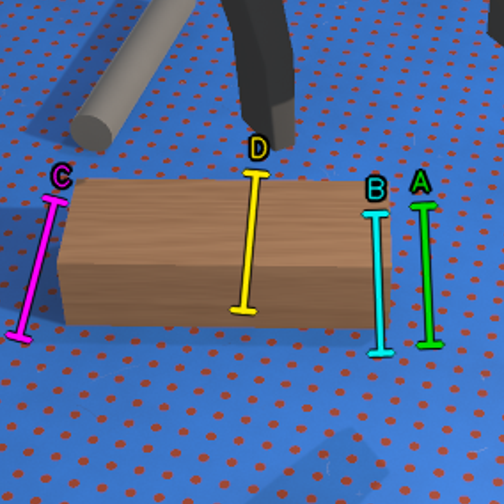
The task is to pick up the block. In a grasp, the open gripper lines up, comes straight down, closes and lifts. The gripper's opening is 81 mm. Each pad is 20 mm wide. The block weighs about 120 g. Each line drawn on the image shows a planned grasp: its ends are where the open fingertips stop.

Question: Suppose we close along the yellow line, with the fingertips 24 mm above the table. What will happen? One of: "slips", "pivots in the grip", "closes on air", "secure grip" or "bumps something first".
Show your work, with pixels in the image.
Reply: Open fingertips: (243, 310) and (256, 173)
Way in: clear.
The fingers overlap it by 7 mm from their tips.
Width at the pads: 50 mm
Once gripped, the pads press on it head-on.
Weight: about 120 g
Center of mass: (229, 252), 8 mm horizontally from the middle of where it's gripped
The pads can hold that.
Answer: secure grip
